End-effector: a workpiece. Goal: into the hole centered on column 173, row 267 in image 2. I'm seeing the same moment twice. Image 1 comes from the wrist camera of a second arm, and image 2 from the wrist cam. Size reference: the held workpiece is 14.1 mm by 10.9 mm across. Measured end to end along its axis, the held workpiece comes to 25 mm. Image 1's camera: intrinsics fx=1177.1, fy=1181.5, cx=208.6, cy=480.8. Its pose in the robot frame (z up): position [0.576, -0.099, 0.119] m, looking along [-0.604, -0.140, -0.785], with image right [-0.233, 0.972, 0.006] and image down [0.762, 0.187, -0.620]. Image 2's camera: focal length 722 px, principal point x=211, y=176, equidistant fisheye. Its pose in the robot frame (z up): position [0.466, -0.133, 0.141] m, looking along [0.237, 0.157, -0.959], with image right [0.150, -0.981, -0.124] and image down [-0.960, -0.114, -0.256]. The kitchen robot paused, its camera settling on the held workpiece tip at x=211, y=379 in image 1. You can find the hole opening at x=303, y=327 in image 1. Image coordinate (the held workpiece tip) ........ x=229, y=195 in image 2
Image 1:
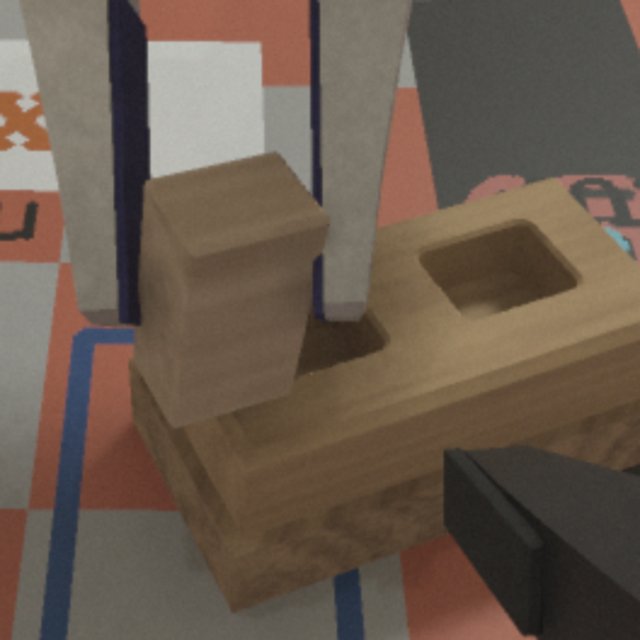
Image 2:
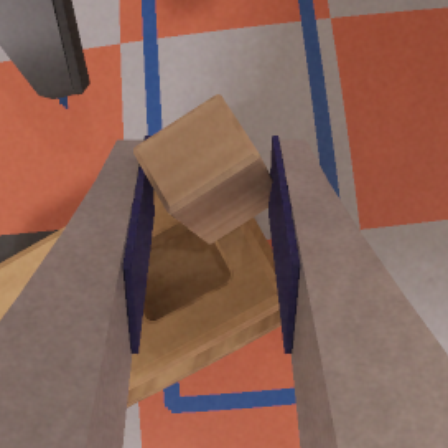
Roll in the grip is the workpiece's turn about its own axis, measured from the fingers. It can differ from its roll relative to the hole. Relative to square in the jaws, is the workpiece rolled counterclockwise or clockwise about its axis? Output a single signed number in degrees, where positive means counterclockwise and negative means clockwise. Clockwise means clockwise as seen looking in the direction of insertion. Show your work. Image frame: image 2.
Across its tip, its midline runs from x=196, y=216 to x=262, y=174
Square in the fingers, that would run from x=191, y=197 to x=268, y=193
So it's rolled about 30° counterclockwise
Answer: 30
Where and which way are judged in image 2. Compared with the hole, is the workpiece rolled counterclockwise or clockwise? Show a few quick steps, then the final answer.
Across its tip, its midline runs from x=196, y=216 to x=262, y=174
Matched to the hole, that would run from x=196, y=214 to x=263, y=175
So it's rolled about 2° counterclockwise
Answer: Counterclockwise
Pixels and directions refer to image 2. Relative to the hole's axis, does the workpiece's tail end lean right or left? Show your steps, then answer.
Tip at x=229, y=195
20 mm back along its center line: x=201, y=161
If it were straight, that would be at x=215, y=161
The difference has a component of 13.8 px left
At about 7.3 px/mm, that's 13.8 / 7.3 = 1.9 mm
Its tail end leans asin(1.9 / 20) = 5° that way, so its tip points right
Answer: Left
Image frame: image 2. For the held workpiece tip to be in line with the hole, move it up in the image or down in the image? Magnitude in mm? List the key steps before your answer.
Tip at x=229, y=195, hole at x=173, y=267
Gap along the axis ≈ 2.4 mm
Pushed straight in, it lands at x=231, y=198
Its miss has a component of 67.7 px up in the image
Scale that way ≈ 5.99 px/mm
Offset = 67.7 / 5.99 = 11.3 mm
Answer: Down, 11.3 mm
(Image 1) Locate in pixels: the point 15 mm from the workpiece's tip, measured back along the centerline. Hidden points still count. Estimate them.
x=226, y=274
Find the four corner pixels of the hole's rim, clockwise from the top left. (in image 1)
x=217, y=310, x=339, y=274, x=390, y=344, x=263, y=384
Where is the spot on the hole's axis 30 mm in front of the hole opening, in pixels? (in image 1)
x=324, y=96
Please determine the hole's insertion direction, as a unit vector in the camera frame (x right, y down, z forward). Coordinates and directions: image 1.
[-0.01, 0.62, 0.78]
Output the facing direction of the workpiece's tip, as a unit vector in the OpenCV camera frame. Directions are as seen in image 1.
[-0.10, 0.61, 0.79]
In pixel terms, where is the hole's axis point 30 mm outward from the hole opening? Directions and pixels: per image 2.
x=130, y=234
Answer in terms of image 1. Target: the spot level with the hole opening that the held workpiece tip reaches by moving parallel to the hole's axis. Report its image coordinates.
x=210, y=394
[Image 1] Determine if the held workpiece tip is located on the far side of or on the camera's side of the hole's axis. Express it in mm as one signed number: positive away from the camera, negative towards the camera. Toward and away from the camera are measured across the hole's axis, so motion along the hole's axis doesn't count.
-11.1
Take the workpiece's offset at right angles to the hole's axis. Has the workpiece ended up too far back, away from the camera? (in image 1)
No
